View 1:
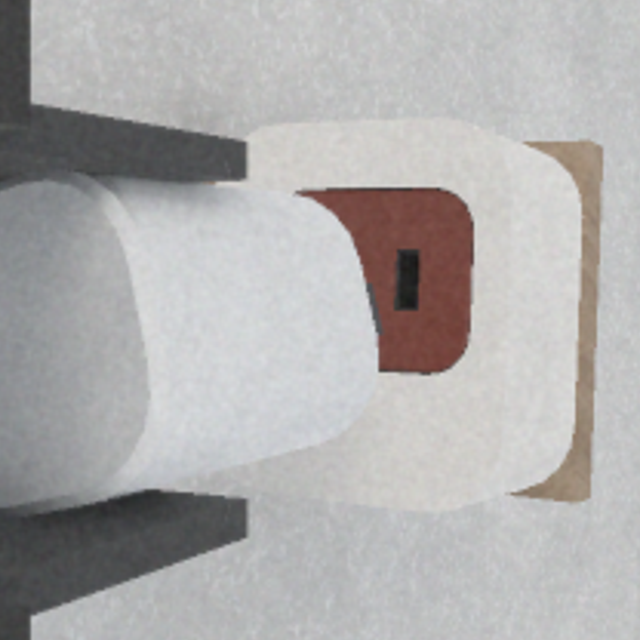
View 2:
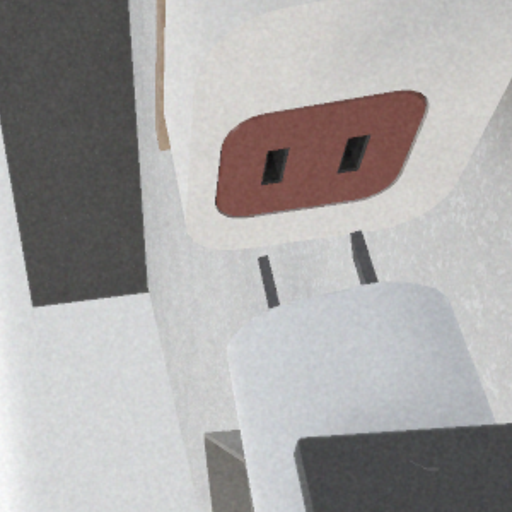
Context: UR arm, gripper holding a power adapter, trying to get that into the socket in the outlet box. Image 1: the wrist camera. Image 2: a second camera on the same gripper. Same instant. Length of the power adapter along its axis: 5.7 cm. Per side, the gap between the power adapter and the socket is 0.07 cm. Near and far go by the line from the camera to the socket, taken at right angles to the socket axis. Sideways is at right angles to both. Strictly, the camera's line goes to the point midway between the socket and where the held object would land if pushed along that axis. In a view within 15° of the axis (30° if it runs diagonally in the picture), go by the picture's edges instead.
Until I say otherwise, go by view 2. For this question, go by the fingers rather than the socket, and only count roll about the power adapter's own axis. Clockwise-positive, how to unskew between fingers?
+14°
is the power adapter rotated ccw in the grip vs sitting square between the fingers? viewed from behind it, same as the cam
yes
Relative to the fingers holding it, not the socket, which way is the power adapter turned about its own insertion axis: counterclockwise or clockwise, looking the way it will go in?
Counterclockwise
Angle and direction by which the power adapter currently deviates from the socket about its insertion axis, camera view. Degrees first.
15° counterclockwise
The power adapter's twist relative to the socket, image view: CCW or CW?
CCW
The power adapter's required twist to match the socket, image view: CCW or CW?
CW
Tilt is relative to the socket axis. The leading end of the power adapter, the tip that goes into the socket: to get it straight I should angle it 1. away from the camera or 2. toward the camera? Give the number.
2
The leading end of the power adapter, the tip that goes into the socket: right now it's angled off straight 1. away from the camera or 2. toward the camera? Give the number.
1
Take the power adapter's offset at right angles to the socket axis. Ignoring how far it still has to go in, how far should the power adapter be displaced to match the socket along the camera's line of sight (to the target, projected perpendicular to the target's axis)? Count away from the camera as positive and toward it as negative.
+8 mm
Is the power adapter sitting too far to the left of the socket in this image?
Yes
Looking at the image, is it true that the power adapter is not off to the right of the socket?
Yes
